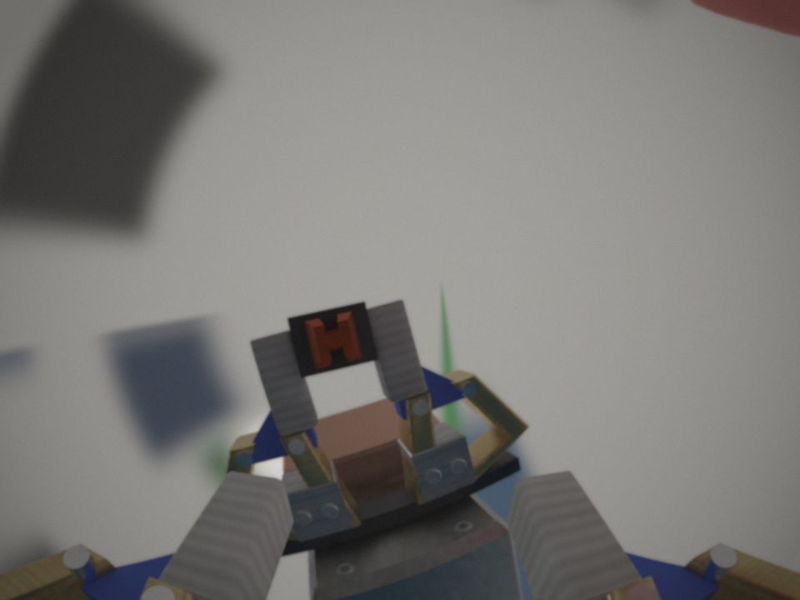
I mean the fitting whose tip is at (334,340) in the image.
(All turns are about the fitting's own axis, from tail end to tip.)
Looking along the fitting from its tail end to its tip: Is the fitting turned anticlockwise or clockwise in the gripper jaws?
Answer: anticlockwise

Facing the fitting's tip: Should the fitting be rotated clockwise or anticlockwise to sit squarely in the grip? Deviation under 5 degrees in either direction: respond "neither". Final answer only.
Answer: neither

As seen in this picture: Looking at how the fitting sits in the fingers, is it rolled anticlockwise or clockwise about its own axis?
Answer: clockwise

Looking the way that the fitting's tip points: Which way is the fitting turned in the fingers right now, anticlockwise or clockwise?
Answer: anticlockwise
